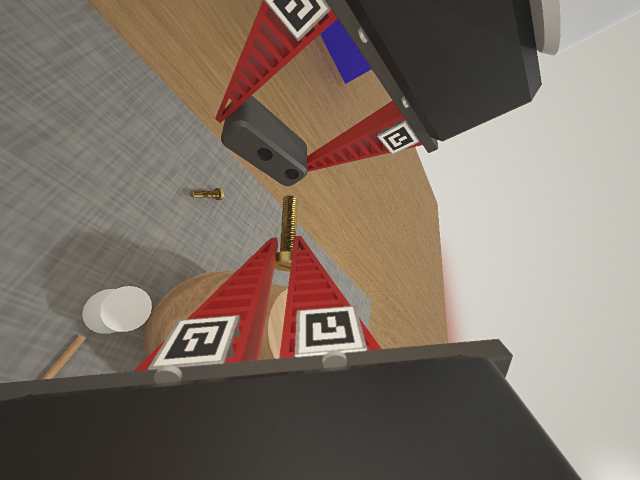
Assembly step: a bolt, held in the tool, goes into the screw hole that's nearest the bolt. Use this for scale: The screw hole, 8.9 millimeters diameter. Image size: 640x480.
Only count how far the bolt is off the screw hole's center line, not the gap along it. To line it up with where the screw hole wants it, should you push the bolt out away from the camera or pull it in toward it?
Push out
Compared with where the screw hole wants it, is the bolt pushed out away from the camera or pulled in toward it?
Pulled in
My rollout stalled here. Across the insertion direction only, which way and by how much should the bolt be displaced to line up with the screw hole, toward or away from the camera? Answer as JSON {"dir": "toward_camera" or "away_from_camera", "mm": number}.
{"dir": "away_from_camera", "mm": 4}
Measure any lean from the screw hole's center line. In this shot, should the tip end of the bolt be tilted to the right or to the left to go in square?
It should be tilted to the left.
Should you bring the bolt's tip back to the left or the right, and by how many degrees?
The left, 2°
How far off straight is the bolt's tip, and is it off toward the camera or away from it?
8°, toward the camera
